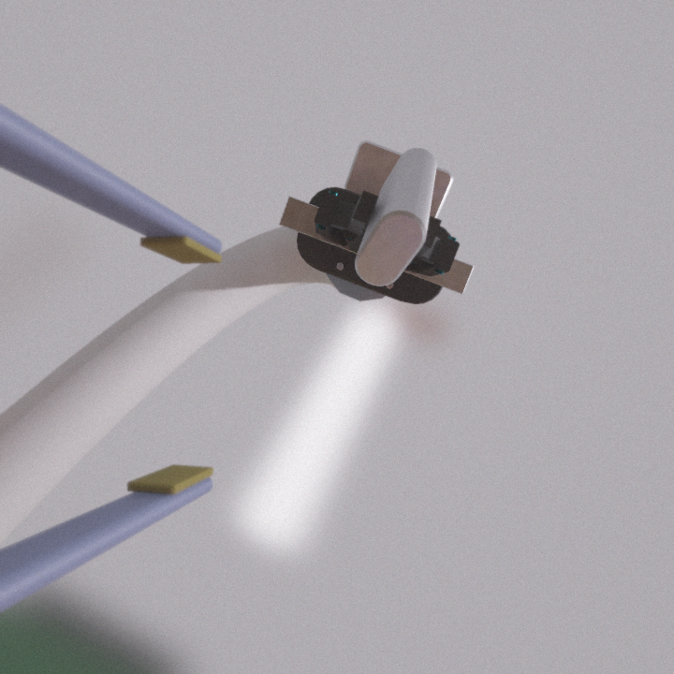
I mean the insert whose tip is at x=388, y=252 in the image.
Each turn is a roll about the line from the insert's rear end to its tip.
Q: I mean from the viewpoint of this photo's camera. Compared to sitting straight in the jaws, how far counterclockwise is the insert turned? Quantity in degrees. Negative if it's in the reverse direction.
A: -10.3
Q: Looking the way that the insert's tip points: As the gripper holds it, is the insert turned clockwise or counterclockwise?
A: counterclockwise
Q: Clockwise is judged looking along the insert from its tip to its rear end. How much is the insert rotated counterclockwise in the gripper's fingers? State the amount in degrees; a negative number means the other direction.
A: -10.3
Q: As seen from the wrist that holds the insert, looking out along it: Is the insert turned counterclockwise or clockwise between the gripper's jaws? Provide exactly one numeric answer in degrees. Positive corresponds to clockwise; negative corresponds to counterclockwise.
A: -10.3
